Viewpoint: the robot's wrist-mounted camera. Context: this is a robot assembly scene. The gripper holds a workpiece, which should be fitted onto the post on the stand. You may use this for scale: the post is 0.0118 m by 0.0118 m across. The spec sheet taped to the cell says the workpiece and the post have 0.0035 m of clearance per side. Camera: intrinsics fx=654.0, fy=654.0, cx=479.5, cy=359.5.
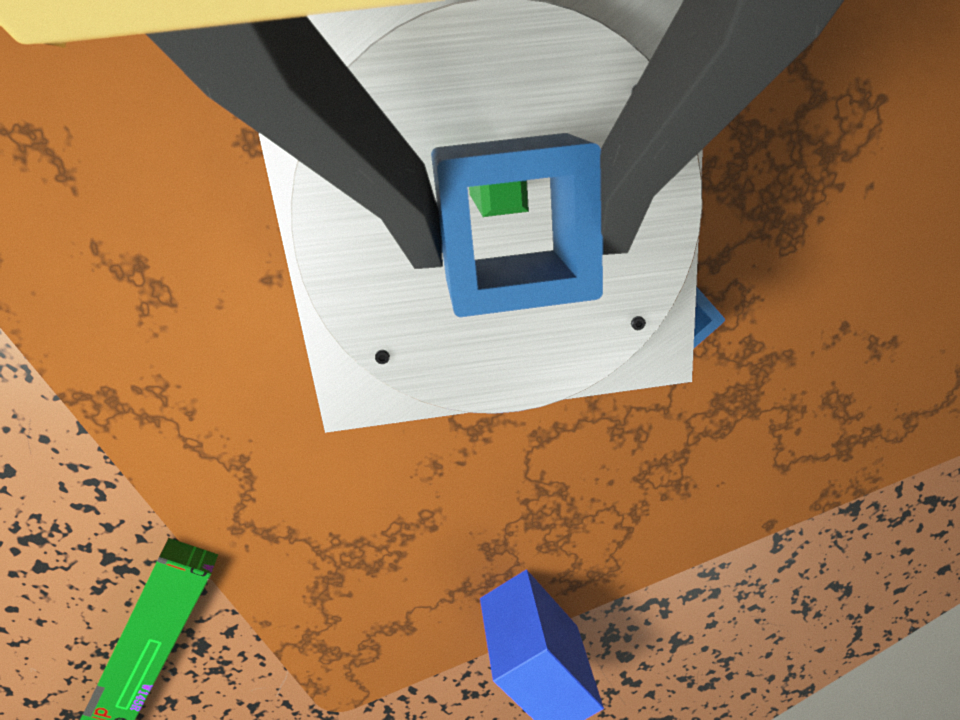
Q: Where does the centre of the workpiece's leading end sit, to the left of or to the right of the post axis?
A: Left

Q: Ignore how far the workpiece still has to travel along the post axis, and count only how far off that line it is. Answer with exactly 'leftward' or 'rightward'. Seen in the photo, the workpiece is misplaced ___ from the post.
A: leftward
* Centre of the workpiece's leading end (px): [506, 211]
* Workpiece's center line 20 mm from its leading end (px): [523, 233]
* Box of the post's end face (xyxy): [488, 174, 522, 210]
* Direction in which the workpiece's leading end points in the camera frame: [-0.12, -0.40, 0.91]
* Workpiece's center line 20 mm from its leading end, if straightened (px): [523, 233]
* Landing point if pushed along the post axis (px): [490, 190]
